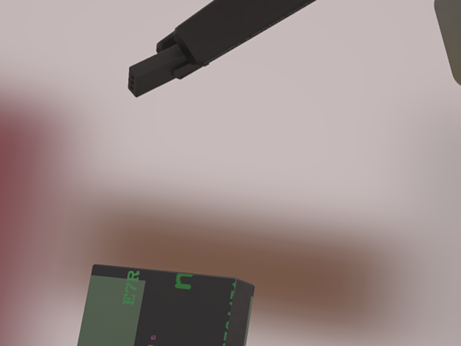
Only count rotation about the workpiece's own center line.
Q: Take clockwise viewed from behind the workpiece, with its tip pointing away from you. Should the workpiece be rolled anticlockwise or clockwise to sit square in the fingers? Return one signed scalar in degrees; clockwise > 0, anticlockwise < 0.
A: -29
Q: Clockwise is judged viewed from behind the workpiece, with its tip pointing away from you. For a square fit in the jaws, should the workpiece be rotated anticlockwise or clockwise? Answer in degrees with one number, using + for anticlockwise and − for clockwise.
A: 29
